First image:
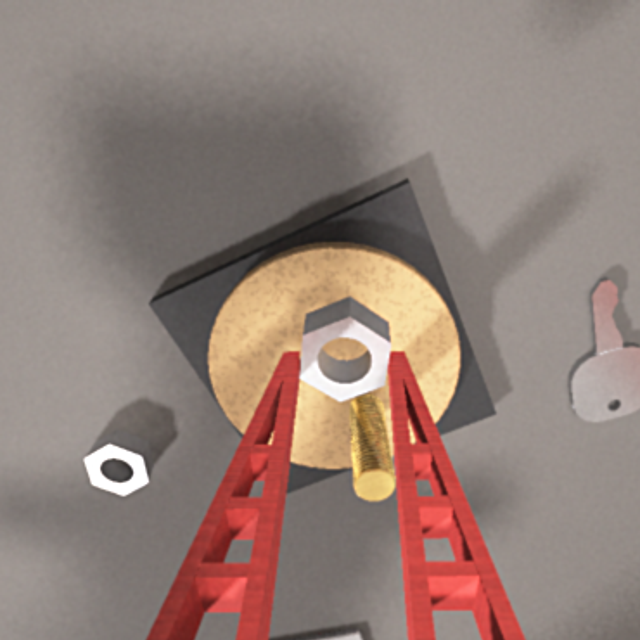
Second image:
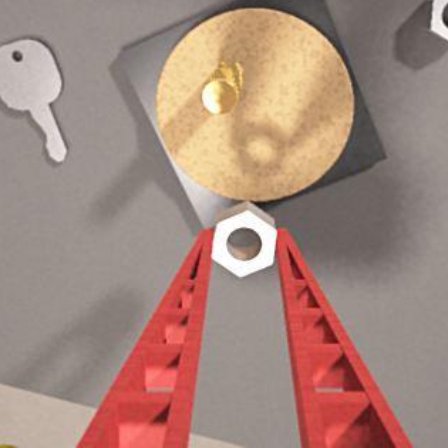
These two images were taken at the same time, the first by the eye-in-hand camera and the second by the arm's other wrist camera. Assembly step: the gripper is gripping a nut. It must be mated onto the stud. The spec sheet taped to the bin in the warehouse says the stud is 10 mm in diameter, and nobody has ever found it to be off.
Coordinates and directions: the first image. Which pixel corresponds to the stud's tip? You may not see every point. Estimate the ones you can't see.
[375, 486]
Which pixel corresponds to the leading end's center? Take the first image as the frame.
[345, 338]
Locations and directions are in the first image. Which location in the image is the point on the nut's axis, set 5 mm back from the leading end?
[345, 351]
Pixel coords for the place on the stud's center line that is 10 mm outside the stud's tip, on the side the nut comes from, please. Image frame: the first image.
[378, 515]
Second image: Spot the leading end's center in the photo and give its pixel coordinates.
[244, 230]
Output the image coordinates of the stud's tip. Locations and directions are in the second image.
[220, 96]
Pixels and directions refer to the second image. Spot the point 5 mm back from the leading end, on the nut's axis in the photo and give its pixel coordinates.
[244, 238]
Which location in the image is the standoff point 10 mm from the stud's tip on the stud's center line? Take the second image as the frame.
[216, 105]
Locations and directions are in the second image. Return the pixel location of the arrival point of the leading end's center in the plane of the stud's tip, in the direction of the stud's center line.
[244, 229]
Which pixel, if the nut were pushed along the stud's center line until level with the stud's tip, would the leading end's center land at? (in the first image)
[345, 336]
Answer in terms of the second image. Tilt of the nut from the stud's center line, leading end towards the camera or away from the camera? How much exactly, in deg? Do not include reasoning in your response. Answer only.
Away, 5°
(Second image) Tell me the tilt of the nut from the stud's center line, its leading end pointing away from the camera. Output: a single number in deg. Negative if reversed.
5
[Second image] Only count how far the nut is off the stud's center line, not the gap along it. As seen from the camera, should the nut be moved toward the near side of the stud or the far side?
near
